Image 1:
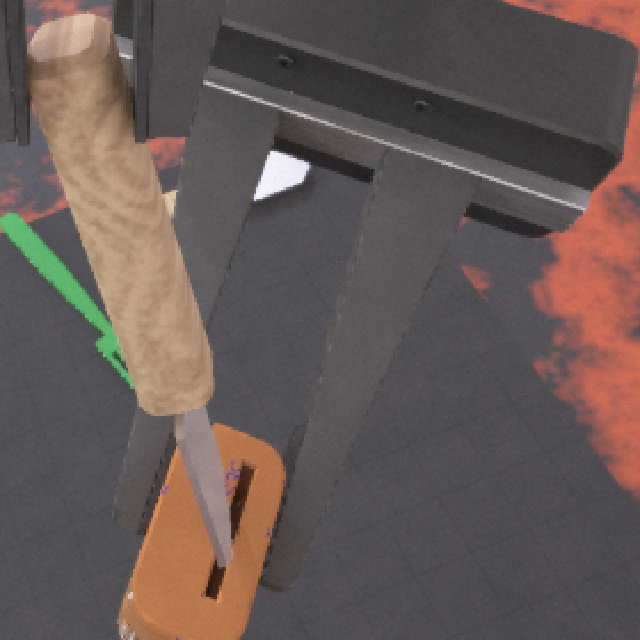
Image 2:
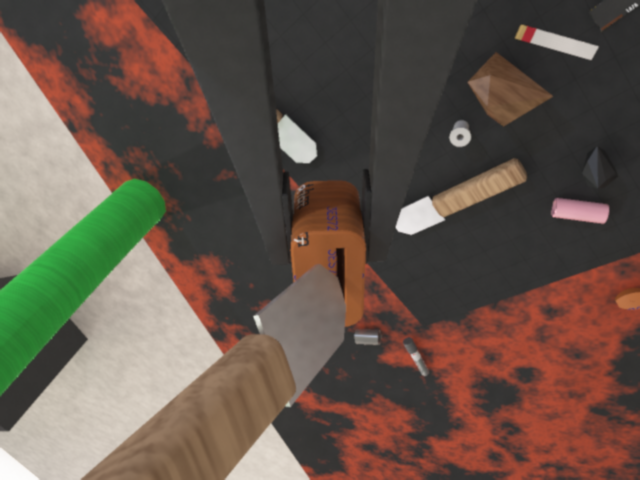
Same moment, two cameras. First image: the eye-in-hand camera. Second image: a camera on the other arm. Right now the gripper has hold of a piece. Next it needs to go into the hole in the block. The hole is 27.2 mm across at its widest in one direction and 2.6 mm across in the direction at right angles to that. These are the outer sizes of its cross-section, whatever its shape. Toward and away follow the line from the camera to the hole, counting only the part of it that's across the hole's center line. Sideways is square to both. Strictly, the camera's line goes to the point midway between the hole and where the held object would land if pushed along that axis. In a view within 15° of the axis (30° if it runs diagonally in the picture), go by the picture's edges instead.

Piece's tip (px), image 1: [229, 536]
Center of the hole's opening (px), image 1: [231, 529]
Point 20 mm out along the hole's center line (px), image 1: [248, 496]
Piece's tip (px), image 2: [340, 291]
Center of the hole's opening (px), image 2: [340, 281]
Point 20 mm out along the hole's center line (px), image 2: [343, 329]
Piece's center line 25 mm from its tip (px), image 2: [302, 331]
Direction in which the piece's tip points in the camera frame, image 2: [0.46, -0.34, 0.82]
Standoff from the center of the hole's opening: 2.3 mm
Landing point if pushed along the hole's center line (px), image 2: [340, 287]
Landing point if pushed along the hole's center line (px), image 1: [227, 540]

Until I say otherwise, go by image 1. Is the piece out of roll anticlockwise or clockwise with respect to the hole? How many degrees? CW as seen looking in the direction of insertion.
20° anticlockwise

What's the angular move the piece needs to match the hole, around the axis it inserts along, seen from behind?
20 degrees clockwise

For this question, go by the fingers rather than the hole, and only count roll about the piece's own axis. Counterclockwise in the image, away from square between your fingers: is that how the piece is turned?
No

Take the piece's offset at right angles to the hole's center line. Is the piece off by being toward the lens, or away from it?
Toward the lens, 2.2 mm.

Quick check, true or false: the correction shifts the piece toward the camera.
False

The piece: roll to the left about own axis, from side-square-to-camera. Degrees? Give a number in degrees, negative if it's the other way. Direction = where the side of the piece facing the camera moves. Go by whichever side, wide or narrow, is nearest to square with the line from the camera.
+12

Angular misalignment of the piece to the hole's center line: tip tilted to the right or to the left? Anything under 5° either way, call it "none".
Right

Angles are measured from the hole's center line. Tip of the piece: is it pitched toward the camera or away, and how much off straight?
Toward, 10°

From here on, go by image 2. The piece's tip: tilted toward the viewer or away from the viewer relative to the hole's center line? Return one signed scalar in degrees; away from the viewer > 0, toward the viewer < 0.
+17
